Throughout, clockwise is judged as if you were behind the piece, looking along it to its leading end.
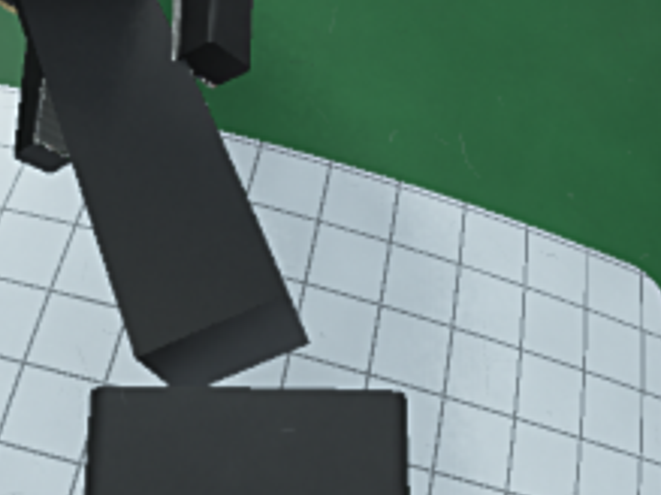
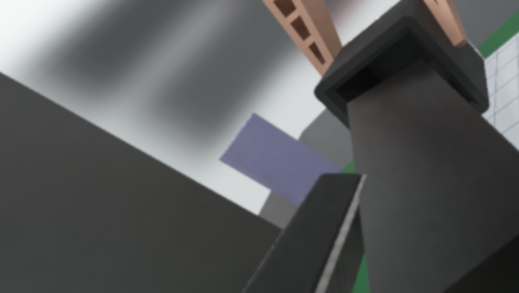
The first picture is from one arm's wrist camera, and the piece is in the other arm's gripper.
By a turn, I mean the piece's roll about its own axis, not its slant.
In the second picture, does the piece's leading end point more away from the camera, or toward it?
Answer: away

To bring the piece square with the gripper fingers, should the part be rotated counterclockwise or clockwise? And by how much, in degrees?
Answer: clockwise, 29°

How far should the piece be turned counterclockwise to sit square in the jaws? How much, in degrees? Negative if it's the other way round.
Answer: -29
